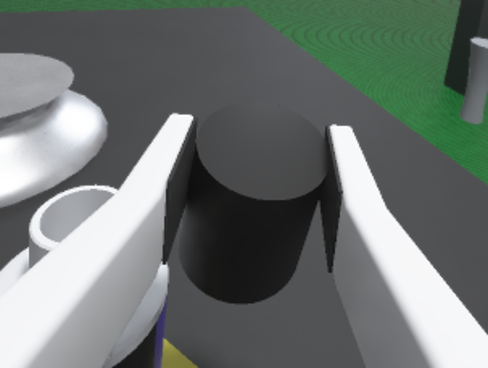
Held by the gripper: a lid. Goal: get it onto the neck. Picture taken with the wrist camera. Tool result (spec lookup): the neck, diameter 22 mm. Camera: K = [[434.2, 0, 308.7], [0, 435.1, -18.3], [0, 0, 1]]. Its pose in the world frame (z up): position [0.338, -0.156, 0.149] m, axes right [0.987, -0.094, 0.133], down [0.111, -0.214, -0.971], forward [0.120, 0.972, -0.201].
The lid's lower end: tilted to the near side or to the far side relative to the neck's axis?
Far side
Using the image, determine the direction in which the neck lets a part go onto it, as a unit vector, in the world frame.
[0.00, 0.00, -1.00]
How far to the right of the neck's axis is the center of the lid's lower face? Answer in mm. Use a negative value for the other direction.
37
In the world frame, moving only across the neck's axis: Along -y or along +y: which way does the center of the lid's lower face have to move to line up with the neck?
+y
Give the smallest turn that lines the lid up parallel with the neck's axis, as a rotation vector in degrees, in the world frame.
[-9, -5, 0]
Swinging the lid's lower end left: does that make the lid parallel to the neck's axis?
No
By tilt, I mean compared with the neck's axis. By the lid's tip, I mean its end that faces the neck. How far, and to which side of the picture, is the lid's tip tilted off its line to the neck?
4° to the left
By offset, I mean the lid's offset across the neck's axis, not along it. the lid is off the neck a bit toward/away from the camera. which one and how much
toward, 16 mm
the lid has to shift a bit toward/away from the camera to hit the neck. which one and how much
away, 16 mm
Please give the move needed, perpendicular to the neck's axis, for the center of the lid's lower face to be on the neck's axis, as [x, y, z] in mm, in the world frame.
[-38.8, 9.3, 0.0]
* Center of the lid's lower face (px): (240, 241)
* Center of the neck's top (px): (82, 214)
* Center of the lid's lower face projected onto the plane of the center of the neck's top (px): (239, 250)
